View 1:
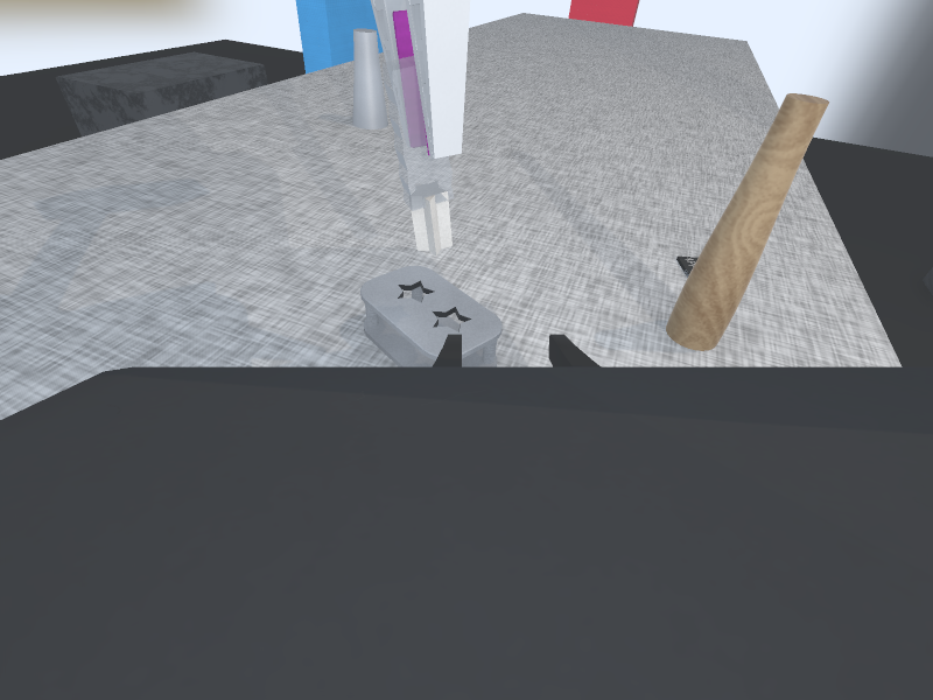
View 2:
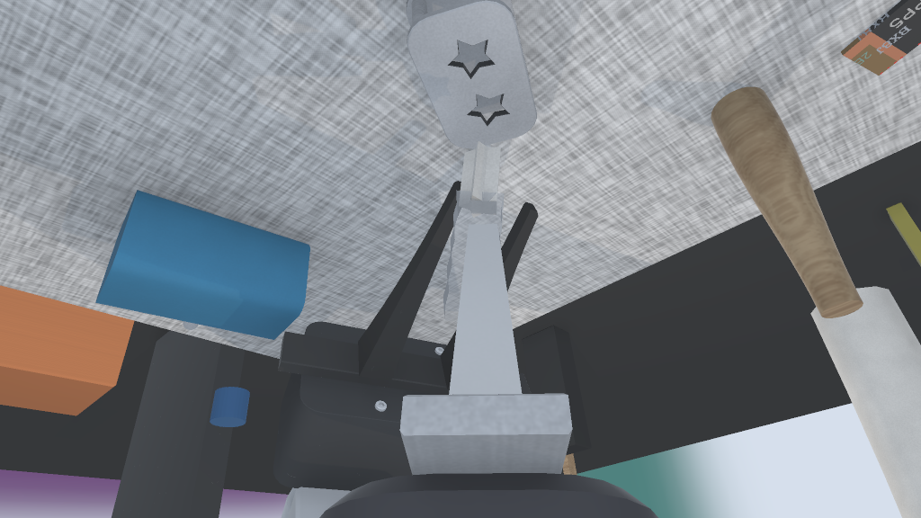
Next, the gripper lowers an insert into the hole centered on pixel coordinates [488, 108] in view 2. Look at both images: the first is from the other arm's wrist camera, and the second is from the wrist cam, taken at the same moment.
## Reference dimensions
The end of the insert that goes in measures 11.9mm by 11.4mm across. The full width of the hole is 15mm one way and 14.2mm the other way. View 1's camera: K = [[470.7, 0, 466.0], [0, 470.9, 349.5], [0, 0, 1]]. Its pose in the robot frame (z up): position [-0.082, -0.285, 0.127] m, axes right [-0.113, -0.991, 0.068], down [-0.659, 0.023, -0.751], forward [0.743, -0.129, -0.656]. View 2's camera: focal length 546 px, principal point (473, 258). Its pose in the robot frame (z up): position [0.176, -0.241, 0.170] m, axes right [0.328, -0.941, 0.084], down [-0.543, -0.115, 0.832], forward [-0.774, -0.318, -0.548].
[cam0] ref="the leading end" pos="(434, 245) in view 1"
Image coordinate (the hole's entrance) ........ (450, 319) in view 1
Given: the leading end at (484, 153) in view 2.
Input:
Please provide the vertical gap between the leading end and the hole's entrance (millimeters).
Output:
27.8 mm
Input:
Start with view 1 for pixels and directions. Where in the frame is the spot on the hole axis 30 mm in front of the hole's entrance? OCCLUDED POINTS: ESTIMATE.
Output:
(454, 246)
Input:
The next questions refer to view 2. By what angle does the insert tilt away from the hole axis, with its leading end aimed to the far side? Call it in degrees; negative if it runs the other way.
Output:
-3
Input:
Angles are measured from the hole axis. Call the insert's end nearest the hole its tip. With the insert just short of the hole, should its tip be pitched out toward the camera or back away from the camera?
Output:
Back away from the camera
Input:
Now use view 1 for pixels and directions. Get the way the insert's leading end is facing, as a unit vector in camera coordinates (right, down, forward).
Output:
[0.05, 0.65, 0.76]
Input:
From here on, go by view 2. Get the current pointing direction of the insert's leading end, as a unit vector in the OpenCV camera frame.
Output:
[0.08, -0.87, 0.48]
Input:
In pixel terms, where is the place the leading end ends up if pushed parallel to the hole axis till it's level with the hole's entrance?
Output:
(476, 94)
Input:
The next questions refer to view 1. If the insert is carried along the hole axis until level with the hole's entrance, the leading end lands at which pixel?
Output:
(432, 311)
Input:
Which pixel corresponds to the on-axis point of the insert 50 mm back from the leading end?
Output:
(414, 86)
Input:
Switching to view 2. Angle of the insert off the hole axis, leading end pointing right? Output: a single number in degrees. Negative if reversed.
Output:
10
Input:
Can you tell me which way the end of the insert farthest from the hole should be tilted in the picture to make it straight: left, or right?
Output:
Right
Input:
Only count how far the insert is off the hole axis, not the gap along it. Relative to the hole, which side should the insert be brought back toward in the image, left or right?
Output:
Right
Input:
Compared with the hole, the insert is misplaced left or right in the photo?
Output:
Left
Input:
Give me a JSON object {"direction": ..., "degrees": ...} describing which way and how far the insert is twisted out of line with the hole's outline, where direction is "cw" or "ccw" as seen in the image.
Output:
{"direction": "cw", "degrees": 15}
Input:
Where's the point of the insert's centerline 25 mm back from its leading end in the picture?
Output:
(478, 219)
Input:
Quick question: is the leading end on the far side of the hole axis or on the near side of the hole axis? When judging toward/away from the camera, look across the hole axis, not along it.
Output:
Near side
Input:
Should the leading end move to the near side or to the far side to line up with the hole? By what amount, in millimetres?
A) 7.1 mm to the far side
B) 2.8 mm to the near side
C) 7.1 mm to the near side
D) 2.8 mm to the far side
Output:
A
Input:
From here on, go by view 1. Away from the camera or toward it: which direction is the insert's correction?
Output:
Toward the camera.
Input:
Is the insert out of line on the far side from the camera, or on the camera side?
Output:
On the far side from the camera, 4.2 mm.
